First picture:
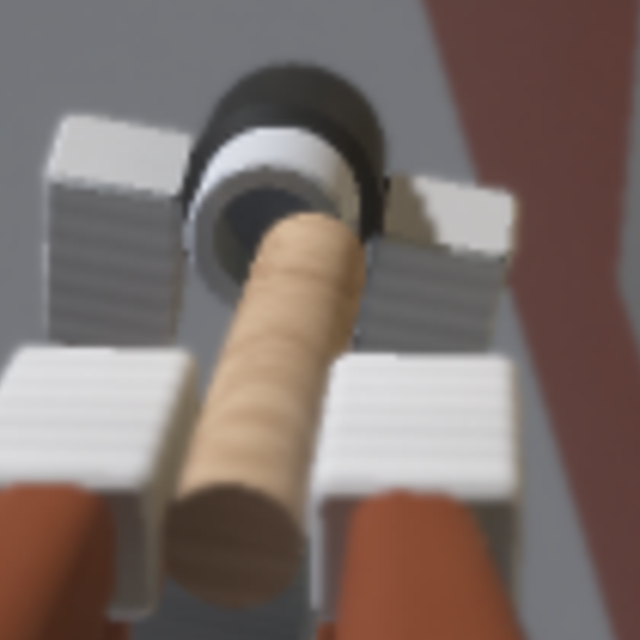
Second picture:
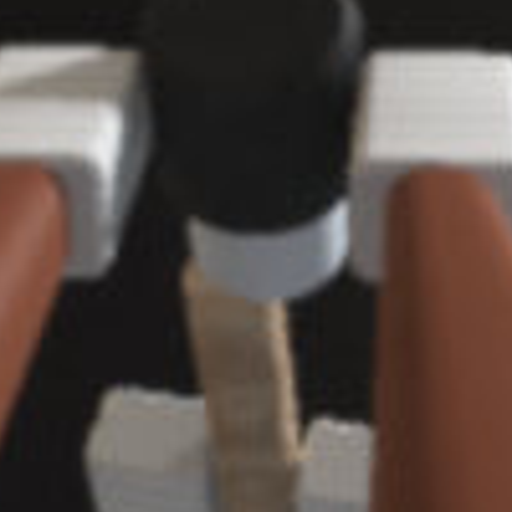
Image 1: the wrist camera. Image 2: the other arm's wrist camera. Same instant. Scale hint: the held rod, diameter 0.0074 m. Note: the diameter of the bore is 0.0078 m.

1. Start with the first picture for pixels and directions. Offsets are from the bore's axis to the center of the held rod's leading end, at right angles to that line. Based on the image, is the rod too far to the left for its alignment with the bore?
No
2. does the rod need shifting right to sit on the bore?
no
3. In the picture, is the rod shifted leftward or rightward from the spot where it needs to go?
It's shifted rightward.
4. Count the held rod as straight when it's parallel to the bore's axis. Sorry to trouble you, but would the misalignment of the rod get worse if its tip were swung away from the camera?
No
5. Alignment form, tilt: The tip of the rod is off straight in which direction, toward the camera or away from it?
The tip is off straight by 3.7° toward the camera.
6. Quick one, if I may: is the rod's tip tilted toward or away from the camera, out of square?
Toward
